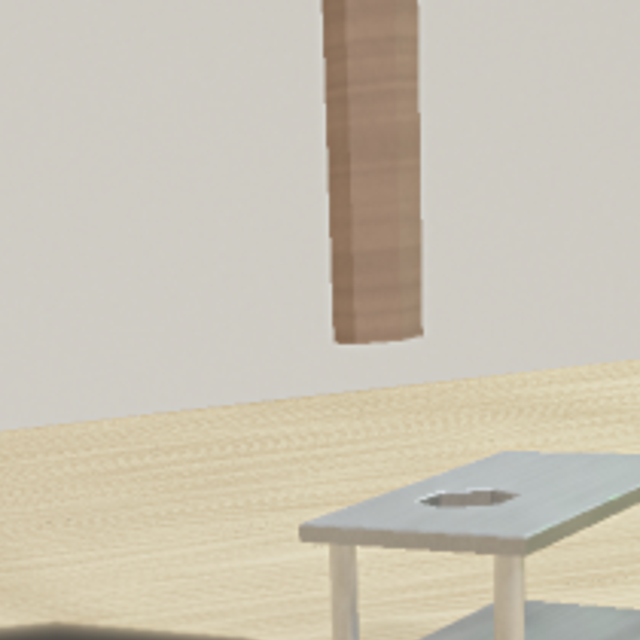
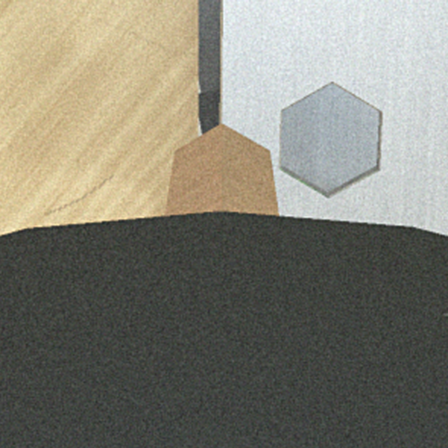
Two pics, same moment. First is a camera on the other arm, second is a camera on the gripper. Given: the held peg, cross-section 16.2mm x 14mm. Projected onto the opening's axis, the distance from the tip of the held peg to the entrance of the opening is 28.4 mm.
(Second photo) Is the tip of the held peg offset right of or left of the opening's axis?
left
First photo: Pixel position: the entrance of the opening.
[467, 497]
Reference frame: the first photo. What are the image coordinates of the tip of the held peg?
[377, 339]
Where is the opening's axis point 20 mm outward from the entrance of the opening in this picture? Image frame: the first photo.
[466, 385]
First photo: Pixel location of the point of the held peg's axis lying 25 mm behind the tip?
[374, 193]
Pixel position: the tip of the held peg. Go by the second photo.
[222, 177]
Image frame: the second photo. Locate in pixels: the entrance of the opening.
[330, 140]
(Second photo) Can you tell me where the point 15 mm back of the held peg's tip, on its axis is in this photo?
[222, 200]
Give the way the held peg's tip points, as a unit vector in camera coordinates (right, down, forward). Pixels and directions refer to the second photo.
[-0.02, -0.35, 0.94]
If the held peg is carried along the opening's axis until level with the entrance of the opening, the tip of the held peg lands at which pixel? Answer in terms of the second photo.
[222, 141]
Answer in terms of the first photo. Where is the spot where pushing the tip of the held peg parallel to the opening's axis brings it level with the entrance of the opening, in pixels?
[381, 494]
